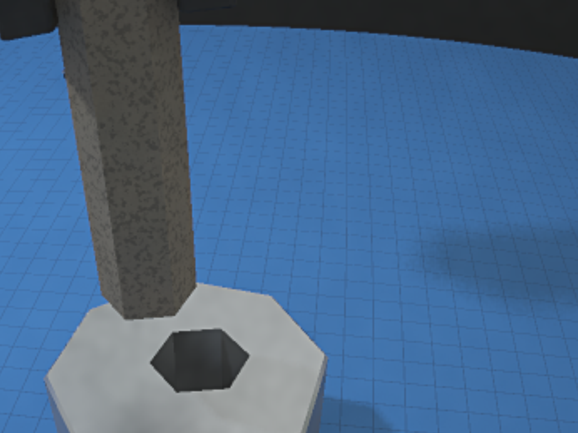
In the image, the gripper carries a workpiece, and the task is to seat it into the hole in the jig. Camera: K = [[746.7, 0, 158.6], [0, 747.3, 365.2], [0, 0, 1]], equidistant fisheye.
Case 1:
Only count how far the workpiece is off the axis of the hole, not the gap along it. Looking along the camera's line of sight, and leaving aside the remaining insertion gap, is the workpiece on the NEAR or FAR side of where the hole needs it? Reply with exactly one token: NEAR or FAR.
NEAR

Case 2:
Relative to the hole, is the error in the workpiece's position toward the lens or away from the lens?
Toward the lens

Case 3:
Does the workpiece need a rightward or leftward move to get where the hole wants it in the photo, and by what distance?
Rightward, 11.8 mm
